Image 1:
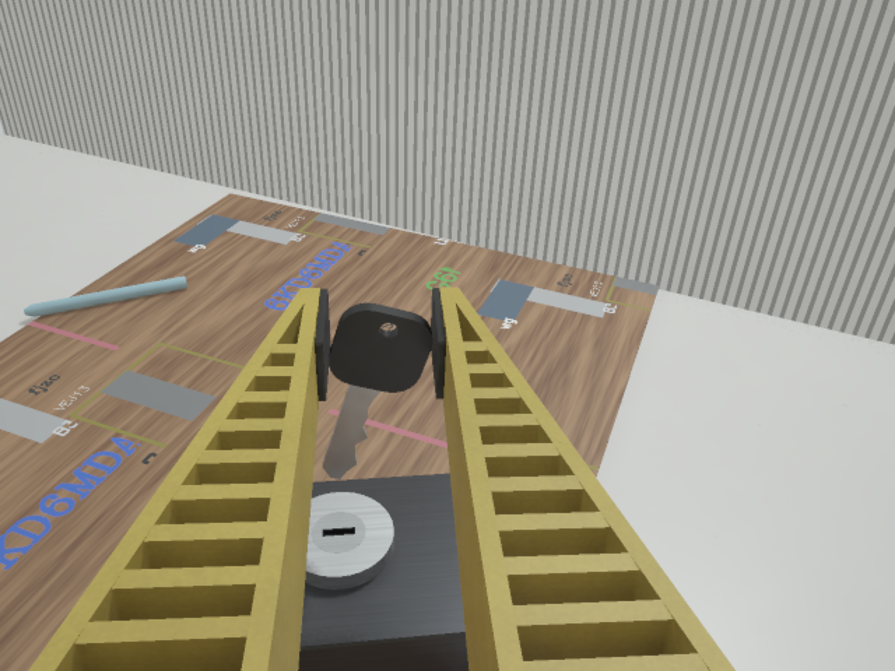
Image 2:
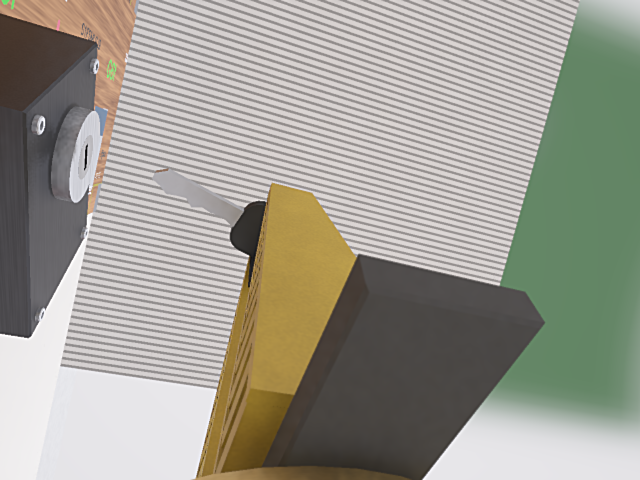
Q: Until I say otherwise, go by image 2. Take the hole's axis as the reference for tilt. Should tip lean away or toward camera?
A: away
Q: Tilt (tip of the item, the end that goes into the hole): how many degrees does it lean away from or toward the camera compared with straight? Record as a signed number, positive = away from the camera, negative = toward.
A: -6.6°
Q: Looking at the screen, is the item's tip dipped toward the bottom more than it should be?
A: No
